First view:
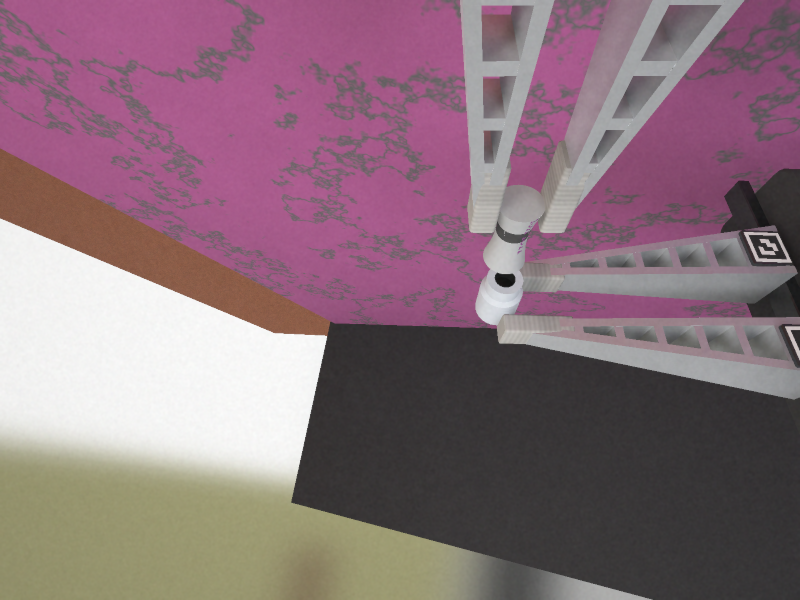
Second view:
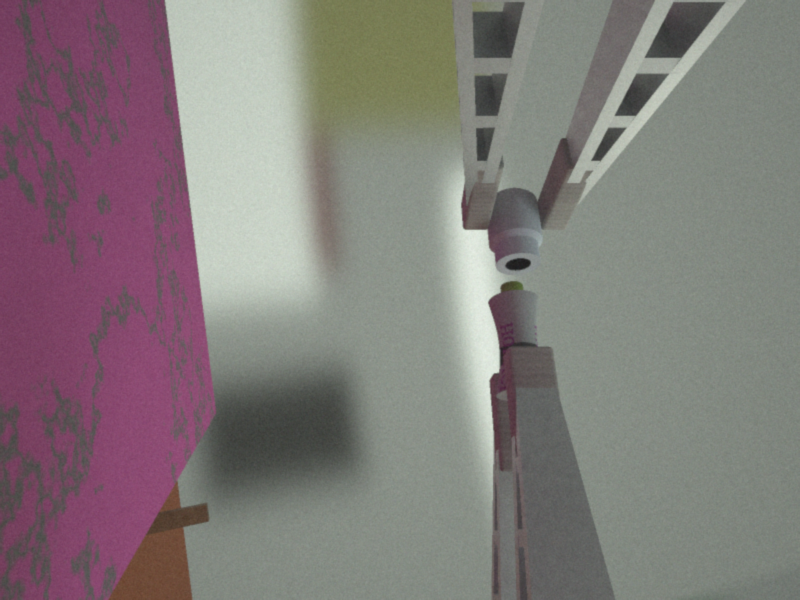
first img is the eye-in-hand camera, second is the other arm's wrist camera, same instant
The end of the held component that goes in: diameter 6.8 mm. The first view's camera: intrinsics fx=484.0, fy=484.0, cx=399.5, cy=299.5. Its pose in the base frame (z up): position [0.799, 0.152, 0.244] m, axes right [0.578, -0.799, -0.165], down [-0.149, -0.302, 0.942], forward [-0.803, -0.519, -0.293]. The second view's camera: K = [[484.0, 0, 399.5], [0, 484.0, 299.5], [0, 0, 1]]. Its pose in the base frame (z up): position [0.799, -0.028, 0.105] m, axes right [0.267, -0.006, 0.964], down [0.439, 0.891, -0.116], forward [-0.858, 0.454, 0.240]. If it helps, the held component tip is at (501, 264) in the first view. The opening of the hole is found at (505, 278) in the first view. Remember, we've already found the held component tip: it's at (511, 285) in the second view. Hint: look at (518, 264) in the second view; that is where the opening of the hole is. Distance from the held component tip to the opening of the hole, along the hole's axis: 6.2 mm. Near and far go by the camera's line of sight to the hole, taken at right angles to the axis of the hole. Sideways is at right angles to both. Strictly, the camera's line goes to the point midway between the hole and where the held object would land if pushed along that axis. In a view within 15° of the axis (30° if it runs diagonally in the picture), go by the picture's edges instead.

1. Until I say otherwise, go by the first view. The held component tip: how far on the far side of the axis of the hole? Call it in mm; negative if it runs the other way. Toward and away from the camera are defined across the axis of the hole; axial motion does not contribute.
1.2

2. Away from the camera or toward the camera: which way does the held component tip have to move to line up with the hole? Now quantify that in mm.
Toward, 1.2 mm

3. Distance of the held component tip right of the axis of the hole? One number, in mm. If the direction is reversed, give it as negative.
-2.9

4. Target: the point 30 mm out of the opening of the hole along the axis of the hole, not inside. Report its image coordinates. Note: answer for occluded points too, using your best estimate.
(522, 228)

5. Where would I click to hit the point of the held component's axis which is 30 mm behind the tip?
(518, 210)

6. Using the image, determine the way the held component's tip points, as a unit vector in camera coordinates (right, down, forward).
[0.00, 0.49, 0.87]

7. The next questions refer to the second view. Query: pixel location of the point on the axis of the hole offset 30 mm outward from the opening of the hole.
(529, 358)

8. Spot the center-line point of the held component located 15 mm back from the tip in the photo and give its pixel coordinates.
(516, 331)

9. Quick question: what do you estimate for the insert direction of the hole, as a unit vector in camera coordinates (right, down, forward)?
[0.00, -0.90, 0.44]

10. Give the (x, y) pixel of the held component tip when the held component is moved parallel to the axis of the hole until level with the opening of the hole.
(509, 268)

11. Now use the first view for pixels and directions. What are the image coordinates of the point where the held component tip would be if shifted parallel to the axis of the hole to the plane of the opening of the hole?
(498, 273)
